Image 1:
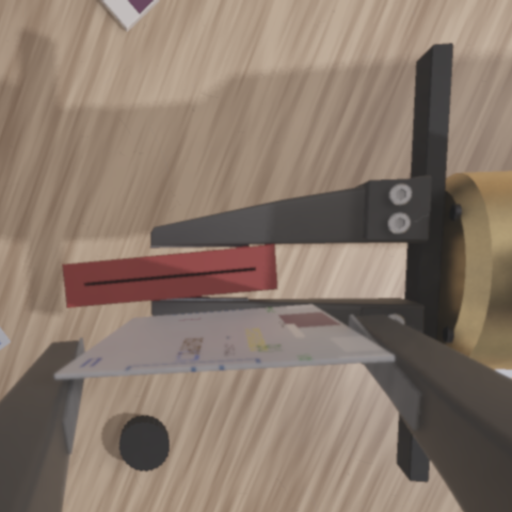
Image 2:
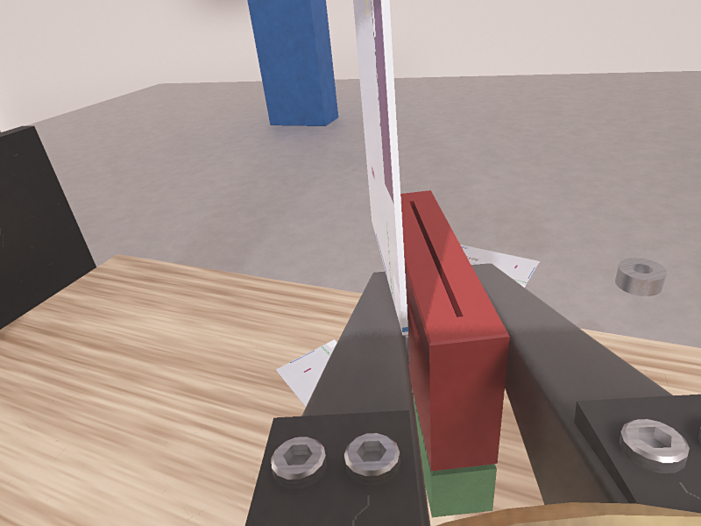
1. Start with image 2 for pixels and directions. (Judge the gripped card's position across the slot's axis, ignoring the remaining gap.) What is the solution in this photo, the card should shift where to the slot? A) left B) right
B
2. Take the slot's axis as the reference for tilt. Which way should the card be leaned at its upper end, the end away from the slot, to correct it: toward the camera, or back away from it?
Toward the camera
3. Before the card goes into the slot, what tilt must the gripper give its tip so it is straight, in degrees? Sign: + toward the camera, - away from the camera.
-7°
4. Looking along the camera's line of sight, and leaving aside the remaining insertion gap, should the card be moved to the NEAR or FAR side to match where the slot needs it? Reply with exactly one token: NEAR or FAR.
FAR
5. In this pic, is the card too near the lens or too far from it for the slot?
Too near
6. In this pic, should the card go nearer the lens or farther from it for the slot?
Farther
